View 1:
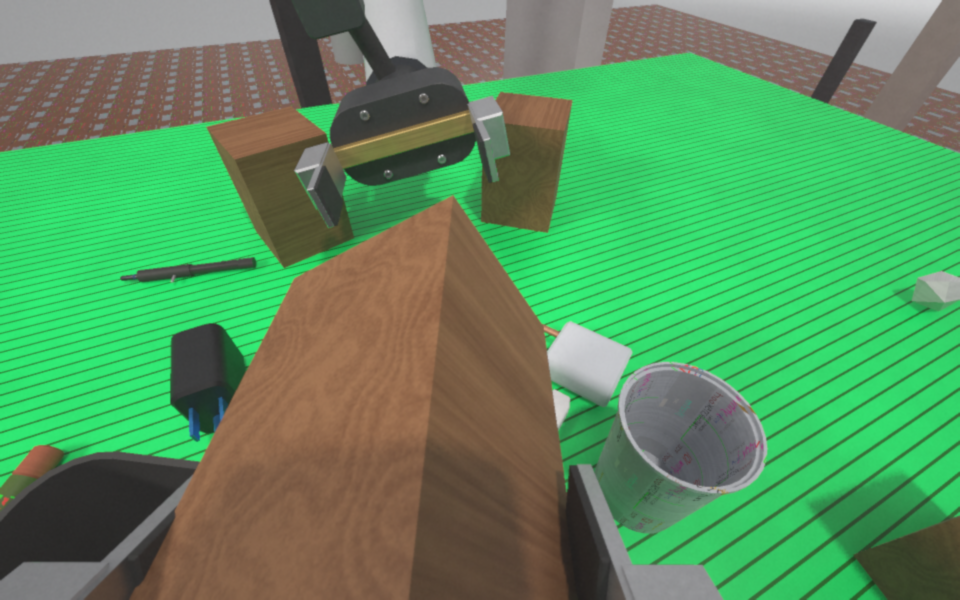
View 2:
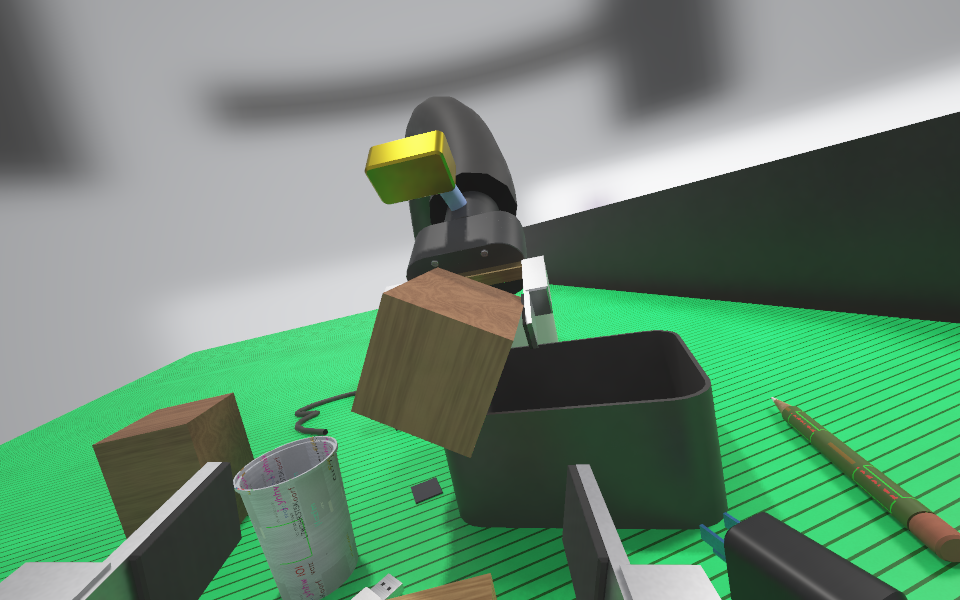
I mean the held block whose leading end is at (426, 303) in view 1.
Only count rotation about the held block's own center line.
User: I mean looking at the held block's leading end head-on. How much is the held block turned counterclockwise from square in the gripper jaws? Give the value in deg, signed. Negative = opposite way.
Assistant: -30
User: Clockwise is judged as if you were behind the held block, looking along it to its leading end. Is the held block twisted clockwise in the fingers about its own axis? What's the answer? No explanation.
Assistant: No
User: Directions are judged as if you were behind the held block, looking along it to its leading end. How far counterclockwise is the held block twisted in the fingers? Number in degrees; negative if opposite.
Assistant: 30
